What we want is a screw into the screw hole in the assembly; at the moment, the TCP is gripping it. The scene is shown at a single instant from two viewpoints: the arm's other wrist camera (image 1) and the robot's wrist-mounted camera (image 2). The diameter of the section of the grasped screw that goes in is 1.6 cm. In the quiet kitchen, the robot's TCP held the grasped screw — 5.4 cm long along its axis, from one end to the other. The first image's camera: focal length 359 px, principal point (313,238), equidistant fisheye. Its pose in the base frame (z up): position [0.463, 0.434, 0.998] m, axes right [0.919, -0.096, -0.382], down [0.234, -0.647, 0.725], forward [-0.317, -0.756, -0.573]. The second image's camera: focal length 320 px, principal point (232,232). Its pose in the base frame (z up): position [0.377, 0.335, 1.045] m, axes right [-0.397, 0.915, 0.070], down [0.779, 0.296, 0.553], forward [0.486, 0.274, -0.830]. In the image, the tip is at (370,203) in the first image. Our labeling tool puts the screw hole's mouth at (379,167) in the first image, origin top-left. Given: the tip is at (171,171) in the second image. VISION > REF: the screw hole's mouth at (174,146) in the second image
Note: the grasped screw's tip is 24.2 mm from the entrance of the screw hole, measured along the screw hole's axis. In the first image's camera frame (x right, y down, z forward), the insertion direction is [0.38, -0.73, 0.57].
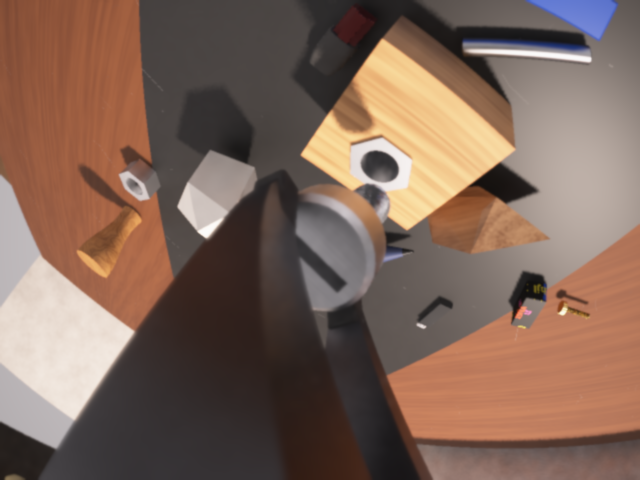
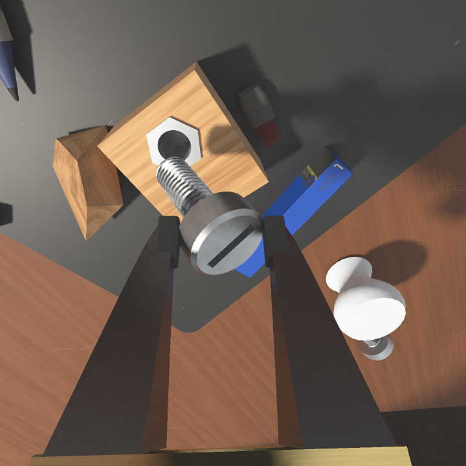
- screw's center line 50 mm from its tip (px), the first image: (317,251)
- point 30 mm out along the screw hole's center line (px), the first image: (358,216)
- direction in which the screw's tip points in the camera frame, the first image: [0.40, -0.32, 0.86]
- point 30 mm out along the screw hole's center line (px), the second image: (168,169)
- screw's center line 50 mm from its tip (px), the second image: (225,239)
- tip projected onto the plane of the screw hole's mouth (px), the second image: (175,153)
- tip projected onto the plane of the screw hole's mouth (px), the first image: (386,165)

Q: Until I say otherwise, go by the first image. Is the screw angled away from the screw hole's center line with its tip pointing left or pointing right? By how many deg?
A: right, 8.8°

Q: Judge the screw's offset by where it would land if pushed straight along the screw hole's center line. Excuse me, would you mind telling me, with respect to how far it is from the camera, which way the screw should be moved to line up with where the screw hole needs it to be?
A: Farther from the camera

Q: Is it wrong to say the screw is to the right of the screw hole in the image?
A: No

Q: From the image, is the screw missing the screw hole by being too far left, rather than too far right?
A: No

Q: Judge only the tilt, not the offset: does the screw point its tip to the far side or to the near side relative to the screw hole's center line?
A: far side

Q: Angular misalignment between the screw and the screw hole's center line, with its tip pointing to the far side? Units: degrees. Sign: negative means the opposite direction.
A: +27.4
